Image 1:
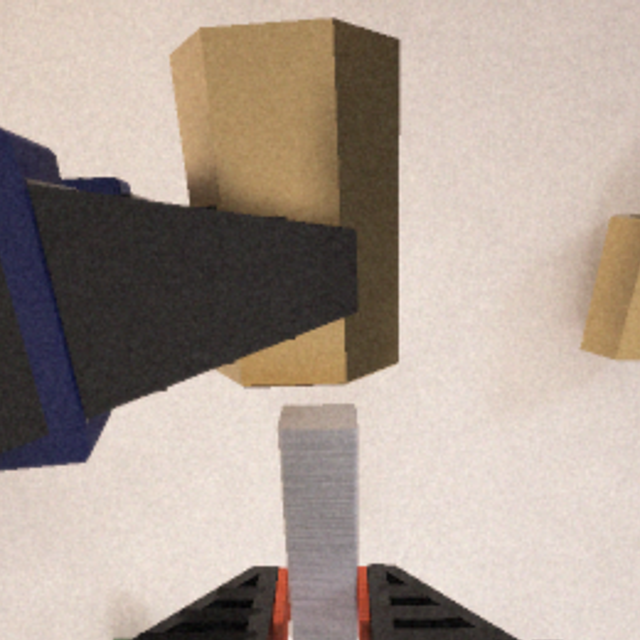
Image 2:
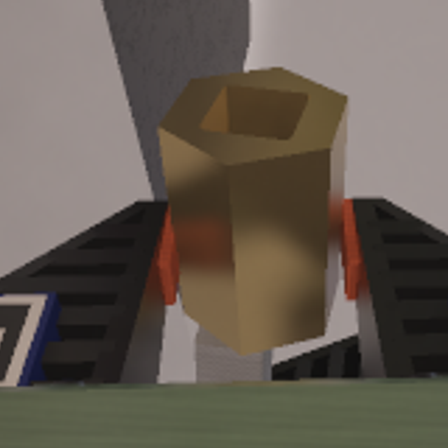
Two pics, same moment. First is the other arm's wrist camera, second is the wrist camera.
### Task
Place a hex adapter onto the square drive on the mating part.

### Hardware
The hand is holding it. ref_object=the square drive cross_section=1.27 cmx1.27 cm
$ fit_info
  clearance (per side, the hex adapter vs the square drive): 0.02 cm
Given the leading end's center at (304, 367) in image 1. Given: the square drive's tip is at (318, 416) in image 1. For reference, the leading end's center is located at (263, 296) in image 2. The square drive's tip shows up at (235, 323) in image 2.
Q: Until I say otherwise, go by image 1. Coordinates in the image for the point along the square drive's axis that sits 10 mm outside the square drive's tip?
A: (316, 352)
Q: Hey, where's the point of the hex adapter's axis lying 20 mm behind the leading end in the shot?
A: (294, 212)
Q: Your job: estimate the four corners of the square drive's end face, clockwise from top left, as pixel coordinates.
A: (282, 404), (355, 403), (357, 428), (276, 430)
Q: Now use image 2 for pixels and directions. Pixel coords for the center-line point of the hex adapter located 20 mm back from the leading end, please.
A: (260, 205)
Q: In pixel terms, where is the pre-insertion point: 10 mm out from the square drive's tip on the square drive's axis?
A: (235, 283)
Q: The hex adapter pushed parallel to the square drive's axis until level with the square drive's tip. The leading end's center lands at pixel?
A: (262, 333)
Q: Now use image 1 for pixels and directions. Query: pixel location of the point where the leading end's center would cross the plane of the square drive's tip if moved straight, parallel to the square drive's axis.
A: (307, 427)
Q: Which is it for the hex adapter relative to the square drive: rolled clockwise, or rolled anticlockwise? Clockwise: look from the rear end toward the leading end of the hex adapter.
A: Clockwise
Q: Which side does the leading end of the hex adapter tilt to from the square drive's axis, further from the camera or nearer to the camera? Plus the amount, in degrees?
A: 3° nearer
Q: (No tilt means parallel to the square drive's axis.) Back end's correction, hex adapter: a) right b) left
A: a
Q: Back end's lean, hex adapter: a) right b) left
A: b
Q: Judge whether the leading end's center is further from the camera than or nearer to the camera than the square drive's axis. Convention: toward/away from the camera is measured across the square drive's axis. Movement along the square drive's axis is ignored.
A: Nearer
